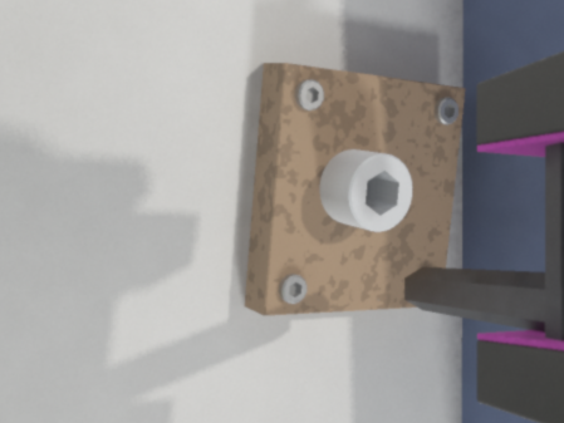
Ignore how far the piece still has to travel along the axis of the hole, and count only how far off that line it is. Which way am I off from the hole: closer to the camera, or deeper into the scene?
Deeper into the scene.

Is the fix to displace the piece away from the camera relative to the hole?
No

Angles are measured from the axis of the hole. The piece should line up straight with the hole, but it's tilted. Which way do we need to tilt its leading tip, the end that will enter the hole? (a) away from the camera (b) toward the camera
b

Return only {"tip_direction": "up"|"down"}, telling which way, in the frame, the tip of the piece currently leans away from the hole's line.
{"tip_direction": "down"}

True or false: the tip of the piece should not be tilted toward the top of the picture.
False

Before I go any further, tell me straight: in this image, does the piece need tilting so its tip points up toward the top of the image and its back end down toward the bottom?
Yes

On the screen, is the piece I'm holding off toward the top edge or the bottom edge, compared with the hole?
bottom

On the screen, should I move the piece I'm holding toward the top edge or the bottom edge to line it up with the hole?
top

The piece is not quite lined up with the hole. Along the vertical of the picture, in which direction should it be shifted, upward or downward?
Upward
